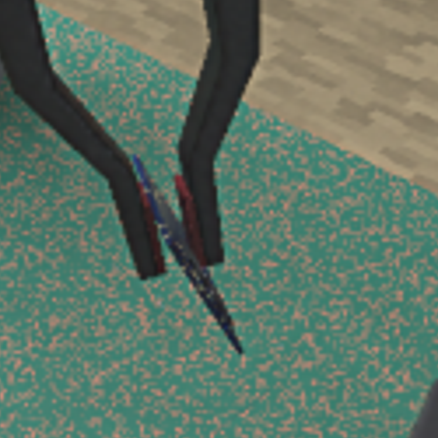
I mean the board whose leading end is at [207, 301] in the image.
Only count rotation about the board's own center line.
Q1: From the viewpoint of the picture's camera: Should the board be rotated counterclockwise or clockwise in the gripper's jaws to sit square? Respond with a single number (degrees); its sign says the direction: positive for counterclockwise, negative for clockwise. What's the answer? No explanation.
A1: -20

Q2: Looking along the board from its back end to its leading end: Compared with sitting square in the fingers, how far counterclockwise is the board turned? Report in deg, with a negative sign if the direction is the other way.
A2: -20
